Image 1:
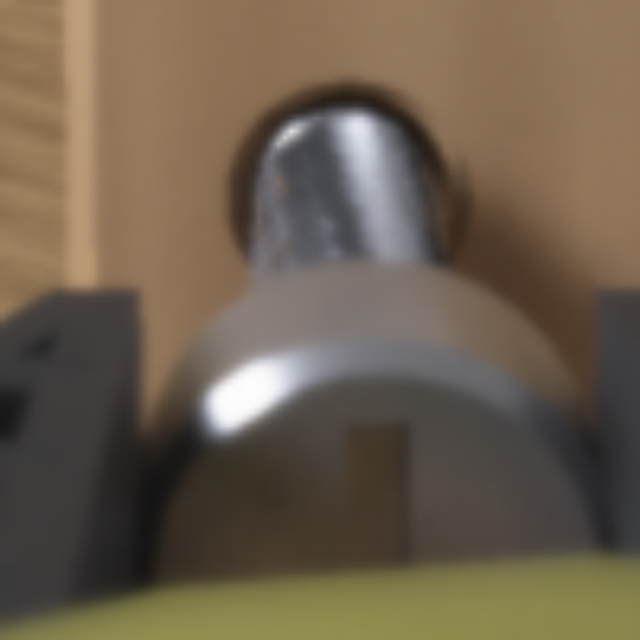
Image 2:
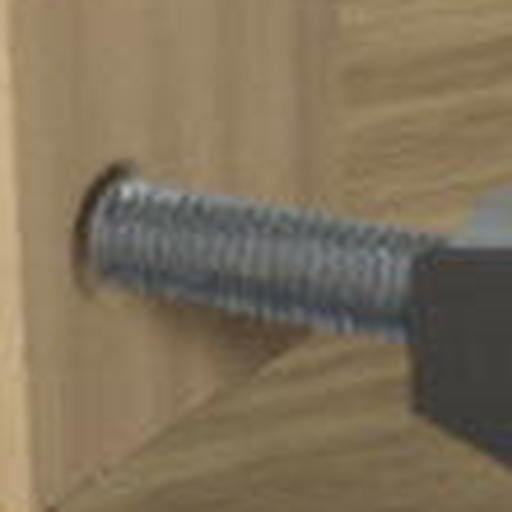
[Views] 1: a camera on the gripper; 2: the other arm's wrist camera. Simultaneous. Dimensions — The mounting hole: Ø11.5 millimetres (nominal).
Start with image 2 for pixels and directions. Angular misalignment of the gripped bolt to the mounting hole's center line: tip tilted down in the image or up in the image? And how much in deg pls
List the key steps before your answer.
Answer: Tip at (116, 231)
20 mm back along its center line: (312, 268)
If it were straight, that would be at (308, 271)
The difference has a component of 3.7 px up in the image
At about 11.77 px/mm, that's 3.7 / 11.77 = 0.3 mm
Its rear end leans asin(0.3 / 20) = 1° that way, so its tip points down in the image
Final answer: 1° down
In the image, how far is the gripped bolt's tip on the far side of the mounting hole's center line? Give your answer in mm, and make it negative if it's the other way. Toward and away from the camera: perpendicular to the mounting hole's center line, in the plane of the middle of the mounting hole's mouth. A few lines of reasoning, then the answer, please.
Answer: Image 2: tip at (116, 231), mounting hole at (115, 234)
Image 1: tip at (344, 193), mounting hole at (349, 199)
Let g be the gap along the axis, d the offset away from image 2's camera, and s the offset downward in image 2
s ≈ -0.3 mm
In image 2 it looks 0.0 mm out along the axis: 0.83 g + 0.55 d = 0.0
In image 1 it looks -0.2 mm across the axis (right is positive): 0.91 d - 0.41 s = -0.2
Solving: g = 0.2 mm, d = -0.4 mm
Final answer: -0.4
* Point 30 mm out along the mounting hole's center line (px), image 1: (344, 423)
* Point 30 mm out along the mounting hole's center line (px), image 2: (410, 297)
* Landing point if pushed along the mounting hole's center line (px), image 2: (114, 230)
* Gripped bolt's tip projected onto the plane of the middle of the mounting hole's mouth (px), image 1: (344, 191)
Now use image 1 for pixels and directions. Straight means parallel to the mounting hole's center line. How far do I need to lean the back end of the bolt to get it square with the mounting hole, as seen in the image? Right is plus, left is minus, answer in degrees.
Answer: -2°
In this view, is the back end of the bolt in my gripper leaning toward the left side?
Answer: No
